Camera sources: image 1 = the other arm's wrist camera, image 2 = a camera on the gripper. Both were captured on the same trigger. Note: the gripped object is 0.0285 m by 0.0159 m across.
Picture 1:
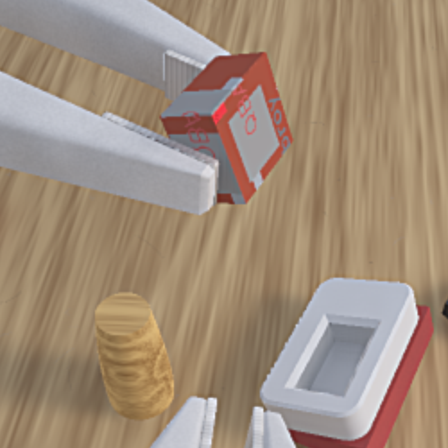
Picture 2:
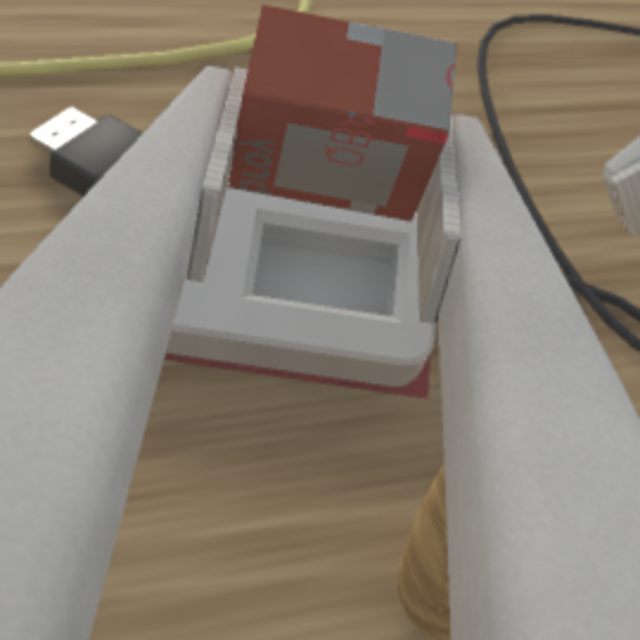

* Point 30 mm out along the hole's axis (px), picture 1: (309,282)
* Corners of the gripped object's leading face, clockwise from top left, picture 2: (246,103), (420,136), (411,223), (227,189)
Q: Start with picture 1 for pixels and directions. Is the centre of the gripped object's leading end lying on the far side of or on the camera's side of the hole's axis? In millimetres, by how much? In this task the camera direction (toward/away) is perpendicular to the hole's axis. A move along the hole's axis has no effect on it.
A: Far side, 14.7 mm
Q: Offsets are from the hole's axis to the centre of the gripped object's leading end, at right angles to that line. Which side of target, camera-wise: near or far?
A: Far.
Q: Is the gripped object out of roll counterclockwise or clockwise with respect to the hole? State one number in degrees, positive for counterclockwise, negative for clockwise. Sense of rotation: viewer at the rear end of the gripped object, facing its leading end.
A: -1
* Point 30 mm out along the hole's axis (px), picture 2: (352,193)
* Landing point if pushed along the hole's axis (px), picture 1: (304,330)
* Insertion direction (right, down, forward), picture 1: [0.30, 0.65, 0.69]
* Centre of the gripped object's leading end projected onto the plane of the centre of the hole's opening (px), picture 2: (282,322)
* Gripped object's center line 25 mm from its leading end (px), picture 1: (214,86)
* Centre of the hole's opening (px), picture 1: (333,353)
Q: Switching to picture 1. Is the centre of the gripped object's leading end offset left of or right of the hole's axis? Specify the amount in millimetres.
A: Left, 6.4 mm
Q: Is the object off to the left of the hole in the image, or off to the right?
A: It's off to the left.
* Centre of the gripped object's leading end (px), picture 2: (327,162)
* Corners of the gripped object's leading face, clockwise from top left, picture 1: (245,142), (293,142), (246,205), (197,203)
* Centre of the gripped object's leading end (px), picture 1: (246,172)
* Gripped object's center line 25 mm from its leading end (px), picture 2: (352,70)
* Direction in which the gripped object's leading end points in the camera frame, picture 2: [-0.18, 0.59, 0.79]
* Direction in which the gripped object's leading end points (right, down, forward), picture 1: [0.30, 0.65, 0.69]
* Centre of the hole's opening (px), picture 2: (328,264)
